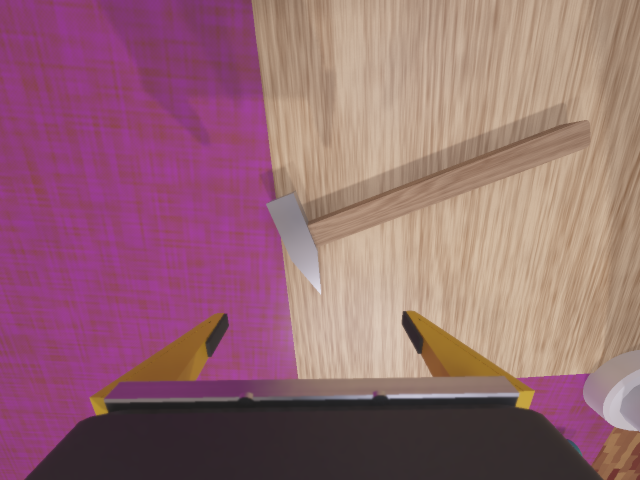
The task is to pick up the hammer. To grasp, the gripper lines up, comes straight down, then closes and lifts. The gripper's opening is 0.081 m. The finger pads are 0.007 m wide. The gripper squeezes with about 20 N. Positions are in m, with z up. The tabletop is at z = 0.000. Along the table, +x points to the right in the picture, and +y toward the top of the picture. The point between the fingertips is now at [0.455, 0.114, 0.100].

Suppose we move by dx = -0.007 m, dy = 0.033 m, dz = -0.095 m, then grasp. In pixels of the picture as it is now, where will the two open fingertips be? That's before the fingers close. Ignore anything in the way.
[258, 213] and [356, 212]

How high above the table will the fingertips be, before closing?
0.005 m

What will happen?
A finger hits the hammer on the way in.

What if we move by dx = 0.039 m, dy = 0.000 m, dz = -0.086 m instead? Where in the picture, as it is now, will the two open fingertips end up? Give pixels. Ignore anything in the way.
[314, 254] and [412, 253]

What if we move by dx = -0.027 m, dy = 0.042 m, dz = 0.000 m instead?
[151, 233] and [347, 231]
